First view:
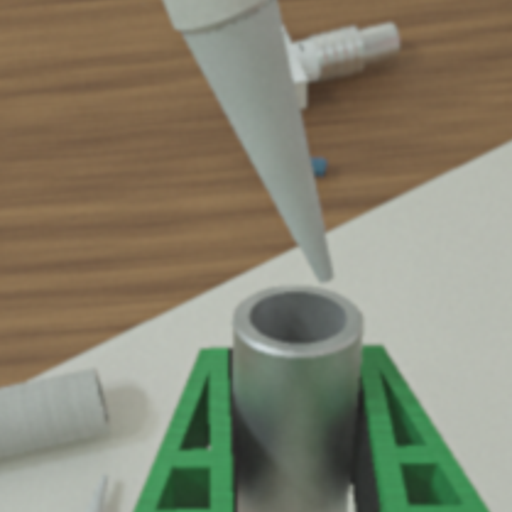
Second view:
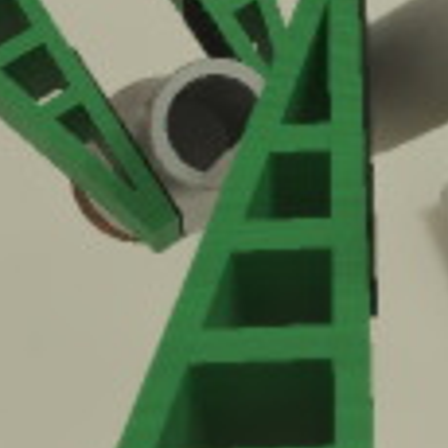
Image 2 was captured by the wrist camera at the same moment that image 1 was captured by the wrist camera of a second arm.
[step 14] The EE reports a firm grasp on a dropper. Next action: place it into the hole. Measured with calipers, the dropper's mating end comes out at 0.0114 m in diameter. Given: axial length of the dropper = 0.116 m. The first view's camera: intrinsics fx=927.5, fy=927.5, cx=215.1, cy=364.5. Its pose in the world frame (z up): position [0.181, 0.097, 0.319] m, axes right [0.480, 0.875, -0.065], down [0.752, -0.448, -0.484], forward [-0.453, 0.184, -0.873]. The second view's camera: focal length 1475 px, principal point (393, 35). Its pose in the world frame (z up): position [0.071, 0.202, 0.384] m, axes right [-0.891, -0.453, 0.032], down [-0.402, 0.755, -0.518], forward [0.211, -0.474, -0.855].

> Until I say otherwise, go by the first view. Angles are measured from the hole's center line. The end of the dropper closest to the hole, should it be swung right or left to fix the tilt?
It should be swung left.
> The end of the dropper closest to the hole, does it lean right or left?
It leans right.
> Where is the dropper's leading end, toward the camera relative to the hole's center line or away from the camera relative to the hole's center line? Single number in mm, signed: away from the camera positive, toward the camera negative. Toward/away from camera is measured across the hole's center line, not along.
6.1
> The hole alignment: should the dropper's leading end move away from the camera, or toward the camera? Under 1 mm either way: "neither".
Toward
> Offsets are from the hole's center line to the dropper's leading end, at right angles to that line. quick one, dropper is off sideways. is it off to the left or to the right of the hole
to the right
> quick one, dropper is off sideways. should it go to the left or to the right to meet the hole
to the left
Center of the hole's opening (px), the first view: (297, 316)
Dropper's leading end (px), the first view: (326, 278)
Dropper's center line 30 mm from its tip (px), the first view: (249, 70)
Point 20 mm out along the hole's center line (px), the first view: (303, 174)
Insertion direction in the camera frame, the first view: [0.02, 0.82, 0.58]
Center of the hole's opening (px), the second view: (216, 124)
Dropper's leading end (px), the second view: (213, 178)
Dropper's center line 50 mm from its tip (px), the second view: (422, 65)
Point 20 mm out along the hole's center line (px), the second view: (237, 109)
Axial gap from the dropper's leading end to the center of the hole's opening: 2.4 mm
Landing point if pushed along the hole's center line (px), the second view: (211, 178)
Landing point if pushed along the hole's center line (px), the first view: (325, 293)
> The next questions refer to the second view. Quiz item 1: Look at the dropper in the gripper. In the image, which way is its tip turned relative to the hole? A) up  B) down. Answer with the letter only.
B
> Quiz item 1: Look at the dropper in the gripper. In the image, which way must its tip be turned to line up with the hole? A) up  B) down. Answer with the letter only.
A
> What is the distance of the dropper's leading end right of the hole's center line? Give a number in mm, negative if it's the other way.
-0.5
